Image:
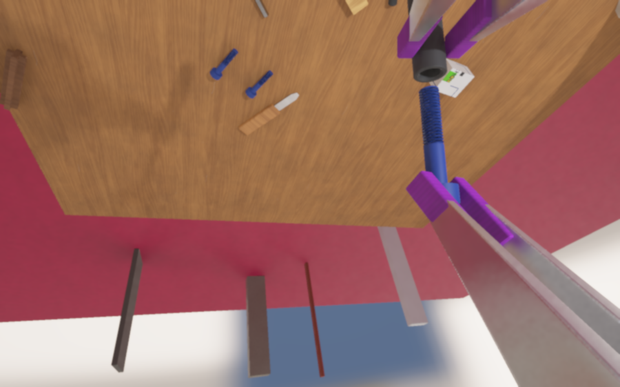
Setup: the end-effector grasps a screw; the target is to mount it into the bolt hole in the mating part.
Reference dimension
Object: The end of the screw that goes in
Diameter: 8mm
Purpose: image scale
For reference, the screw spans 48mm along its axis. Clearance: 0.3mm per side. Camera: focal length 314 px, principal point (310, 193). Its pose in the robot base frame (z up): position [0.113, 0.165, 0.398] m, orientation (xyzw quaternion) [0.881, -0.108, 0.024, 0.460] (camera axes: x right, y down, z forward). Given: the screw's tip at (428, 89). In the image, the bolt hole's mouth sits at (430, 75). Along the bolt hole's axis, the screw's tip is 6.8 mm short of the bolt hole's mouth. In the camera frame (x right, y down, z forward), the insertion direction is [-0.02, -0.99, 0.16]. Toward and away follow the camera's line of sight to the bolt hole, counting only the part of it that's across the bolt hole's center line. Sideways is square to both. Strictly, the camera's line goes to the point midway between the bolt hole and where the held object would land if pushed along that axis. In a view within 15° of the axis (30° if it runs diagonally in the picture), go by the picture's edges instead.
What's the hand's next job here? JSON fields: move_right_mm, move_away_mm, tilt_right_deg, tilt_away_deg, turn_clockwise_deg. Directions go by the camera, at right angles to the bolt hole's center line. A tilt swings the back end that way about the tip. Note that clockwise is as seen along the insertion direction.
{"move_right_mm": 1.1, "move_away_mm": 0.9, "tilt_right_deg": 0, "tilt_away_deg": 0, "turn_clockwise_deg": 0}

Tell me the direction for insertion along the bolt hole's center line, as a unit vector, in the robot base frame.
[0.18, 0.42, -0.89]

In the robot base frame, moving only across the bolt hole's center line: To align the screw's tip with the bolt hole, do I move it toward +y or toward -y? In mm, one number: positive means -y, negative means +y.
1

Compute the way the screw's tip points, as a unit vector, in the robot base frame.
[0.18, 0.42, -0.89]

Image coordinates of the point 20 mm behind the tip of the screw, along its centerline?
(432, 136)

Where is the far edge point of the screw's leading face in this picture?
(429, 93)

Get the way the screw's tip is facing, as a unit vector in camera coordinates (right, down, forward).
[-0.02, -0.99, 0.16]

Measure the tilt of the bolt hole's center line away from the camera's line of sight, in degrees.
63

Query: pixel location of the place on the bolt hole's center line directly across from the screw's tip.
(431, 90)

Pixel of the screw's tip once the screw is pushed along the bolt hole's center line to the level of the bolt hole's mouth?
(427, 74)
